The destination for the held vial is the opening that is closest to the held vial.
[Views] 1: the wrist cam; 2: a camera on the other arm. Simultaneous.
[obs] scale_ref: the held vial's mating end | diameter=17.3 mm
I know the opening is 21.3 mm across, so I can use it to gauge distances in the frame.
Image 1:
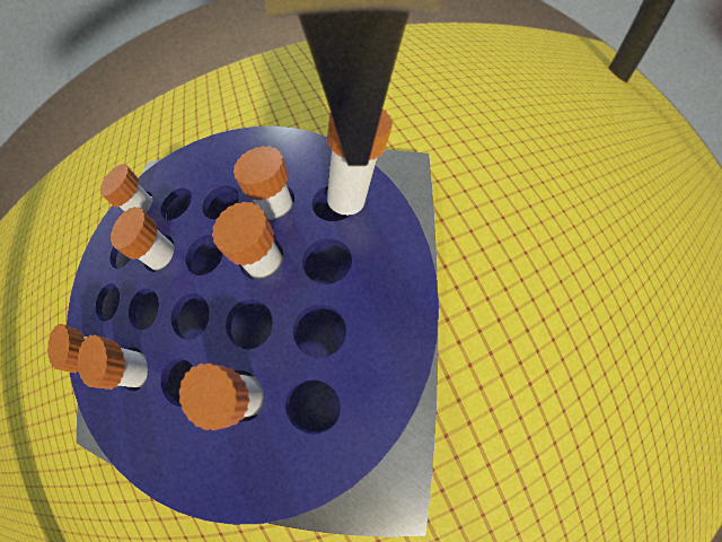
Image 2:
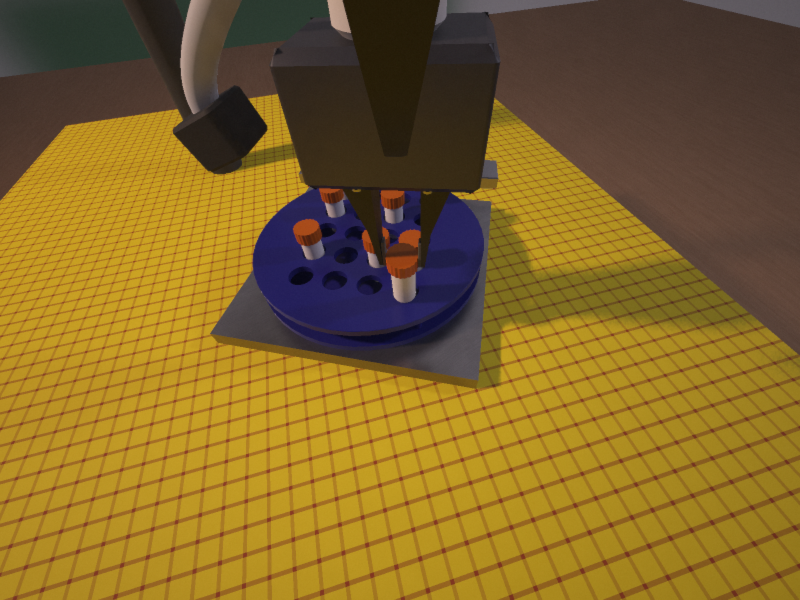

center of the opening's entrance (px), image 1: [334, 202]
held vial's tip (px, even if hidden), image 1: [345, 200]
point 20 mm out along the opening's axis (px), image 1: [330, 174]
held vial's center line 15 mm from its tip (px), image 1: [349, 179]
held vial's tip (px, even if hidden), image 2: [404, 293]
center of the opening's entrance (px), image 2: [405, 289]
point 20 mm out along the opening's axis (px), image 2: [404, 272]
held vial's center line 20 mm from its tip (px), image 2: [403, 279]
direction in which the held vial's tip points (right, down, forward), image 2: [0.05, 0.50, 0.87]
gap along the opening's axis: 1 mm
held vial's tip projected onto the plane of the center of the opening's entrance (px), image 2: [404, 294]
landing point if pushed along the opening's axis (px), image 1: [346, 202]
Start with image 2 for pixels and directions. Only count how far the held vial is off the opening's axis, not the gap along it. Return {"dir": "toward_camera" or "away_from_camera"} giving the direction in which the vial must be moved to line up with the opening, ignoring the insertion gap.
{"dir": "away_from_camera"}
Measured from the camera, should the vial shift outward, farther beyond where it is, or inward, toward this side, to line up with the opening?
Outward
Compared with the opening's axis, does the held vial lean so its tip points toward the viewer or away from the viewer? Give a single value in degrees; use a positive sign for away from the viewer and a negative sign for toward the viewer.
9
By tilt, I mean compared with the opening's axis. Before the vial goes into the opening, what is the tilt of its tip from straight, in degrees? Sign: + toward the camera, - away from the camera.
-9°
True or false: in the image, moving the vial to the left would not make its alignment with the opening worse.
False
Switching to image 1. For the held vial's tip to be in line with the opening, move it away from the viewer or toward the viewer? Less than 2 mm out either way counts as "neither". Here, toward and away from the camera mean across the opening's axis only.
neither
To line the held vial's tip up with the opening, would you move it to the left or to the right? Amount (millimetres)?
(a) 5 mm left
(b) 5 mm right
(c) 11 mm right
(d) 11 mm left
a
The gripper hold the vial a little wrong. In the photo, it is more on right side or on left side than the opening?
Right side
